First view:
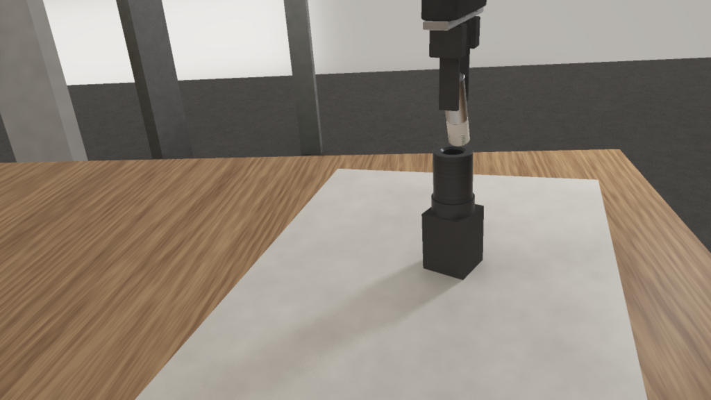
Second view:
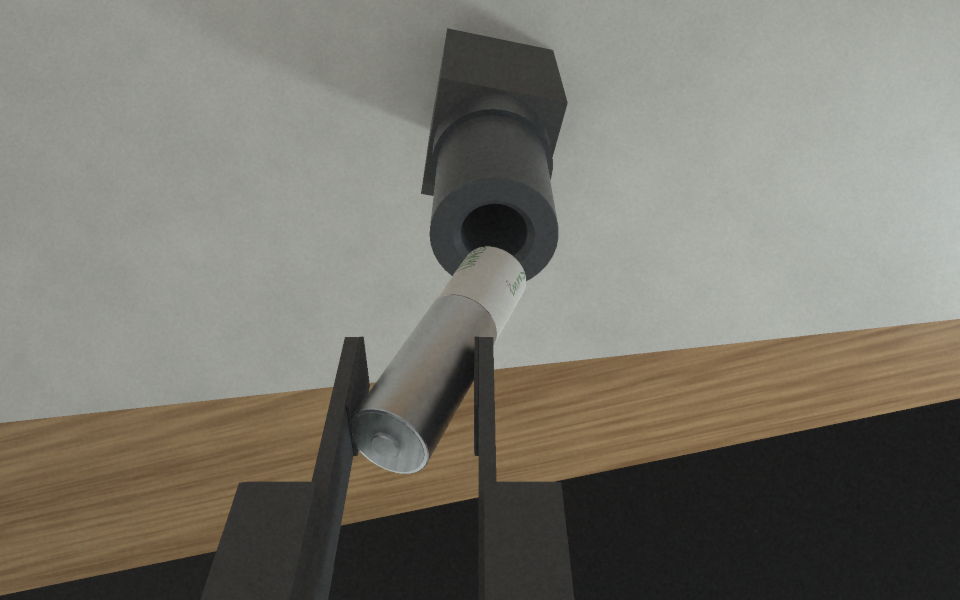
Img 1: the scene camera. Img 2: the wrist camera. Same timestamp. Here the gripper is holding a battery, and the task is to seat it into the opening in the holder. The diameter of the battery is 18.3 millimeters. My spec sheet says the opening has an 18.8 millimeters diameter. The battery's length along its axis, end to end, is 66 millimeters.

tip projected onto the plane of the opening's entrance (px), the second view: [494, 254]
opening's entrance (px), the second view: [494, 236]
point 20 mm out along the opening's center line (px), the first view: [452, 129]
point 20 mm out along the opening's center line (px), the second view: [495, 276]
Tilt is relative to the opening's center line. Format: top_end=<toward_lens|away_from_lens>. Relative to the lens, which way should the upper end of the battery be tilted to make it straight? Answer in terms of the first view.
top_end=away_from_lens
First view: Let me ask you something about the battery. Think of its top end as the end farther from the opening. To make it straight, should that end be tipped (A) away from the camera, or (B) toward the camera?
A
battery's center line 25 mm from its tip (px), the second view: [460, 328]
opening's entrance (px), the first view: [452, 150]
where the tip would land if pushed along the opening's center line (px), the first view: [459, 151]
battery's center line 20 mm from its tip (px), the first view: [457, 121]
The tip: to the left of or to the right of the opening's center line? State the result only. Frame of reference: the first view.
right
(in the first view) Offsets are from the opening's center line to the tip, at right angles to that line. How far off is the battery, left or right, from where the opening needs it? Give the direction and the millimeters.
5.6 mm right
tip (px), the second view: [494, 275]
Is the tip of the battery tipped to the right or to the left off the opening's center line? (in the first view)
right
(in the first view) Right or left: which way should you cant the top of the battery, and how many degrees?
Right, 5 degrees
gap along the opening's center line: 10.5 mm
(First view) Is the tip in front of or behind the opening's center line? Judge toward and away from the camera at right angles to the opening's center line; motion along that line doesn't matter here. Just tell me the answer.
in front
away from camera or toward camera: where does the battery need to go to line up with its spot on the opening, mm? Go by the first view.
away from camera, 1.5 mm
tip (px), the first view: [459, 139]
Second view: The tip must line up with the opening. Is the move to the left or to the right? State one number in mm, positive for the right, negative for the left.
+0.2
